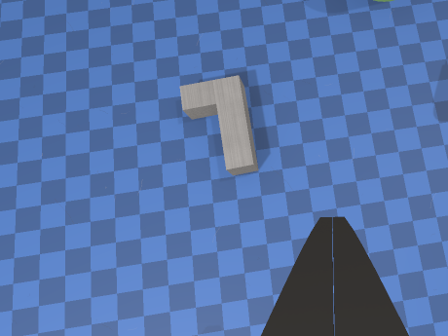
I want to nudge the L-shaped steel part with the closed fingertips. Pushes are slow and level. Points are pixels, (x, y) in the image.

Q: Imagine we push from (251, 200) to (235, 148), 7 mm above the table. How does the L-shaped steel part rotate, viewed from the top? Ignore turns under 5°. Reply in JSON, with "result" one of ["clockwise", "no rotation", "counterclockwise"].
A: {"result": "no rotation"}

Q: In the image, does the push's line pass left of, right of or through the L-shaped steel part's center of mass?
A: Through it

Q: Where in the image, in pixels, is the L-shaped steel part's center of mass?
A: (227, 118)

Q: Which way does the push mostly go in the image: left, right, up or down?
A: up
